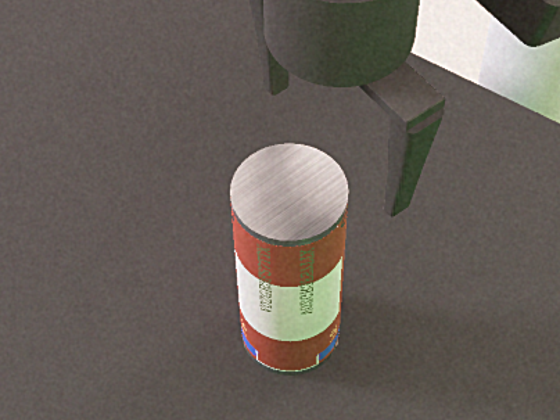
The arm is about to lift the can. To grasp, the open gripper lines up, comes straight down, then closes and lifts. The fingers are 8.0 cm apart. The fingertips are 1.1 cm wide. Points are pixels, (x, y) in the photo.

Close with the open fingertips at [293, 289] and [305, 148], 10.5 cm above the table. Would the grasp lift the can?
Yes
